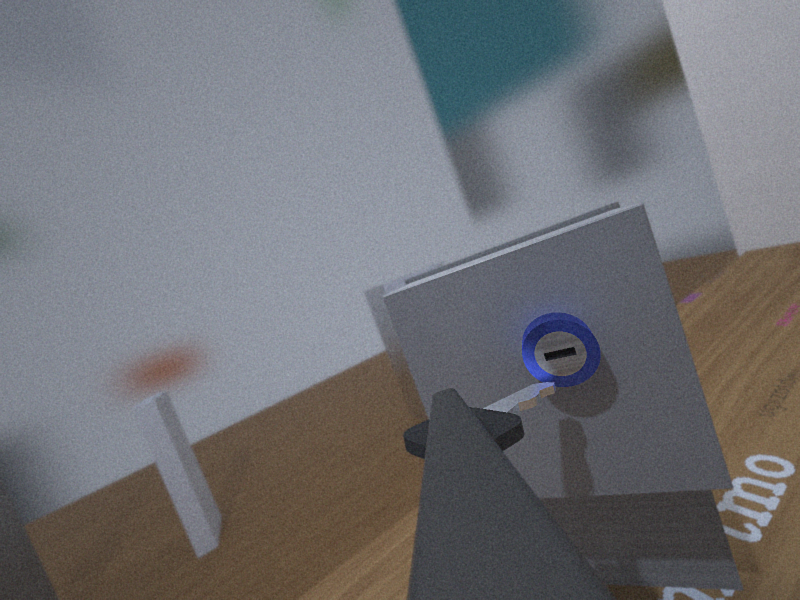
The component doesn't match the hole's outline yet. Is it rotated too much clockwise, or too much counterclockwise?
It's rotated too much clockwise.

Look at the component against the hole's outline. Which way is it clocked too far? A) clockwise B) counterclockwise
A

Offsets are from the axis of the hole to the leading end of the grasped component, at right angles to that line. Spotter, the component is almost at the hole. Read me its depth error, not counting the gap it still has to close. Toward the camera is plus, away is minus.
-9 mm

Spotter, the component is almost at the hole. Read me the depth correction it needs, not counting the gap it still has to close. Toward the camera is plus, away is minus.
+9 mm

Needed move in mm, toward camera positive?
9 mm

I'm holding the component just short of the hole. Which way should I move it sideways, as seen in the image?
Right.

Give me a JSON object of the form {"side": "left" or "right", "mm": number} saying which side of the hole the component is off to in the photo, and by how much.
{"side": "left", "mm": 5}

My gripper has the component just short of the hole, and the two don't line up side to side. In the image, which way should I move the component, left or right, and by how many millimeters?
Right, 5 mm

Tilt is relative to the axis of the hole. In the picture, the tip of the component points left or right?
right

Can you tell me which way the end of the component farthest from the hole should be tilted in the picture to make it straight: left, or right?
Right

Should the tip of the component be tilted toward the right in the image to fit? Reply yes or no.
no
